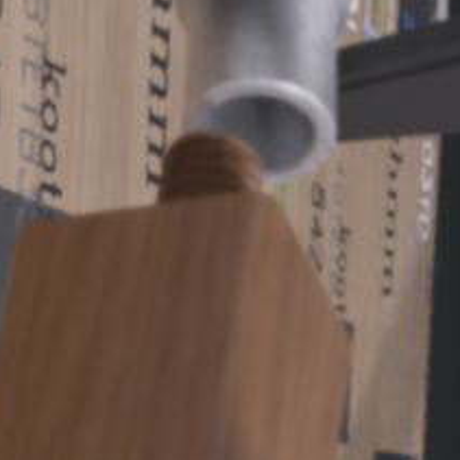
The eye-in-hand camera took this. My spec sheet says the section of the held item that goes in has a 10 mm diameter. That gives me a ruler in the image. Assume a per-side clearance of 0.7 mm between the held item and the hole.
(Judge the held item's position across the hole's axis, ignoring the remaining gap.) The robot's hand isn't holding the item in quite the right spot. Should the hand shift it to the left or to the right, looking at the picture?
It should shift it to the right.
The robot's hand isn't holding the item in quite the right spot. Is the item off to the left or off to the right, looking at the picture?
It's off to the left.
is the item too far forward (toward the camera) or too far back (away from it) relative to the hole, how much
too far forward, 4 mm
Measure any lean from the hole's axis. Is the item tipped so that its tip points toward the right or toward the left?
Its tip points toward the right.
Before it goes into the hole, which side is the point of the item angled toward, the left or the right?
It's angled toward the right.
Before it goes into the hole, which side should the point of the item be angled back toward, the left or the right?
It should be angled back toward the left.
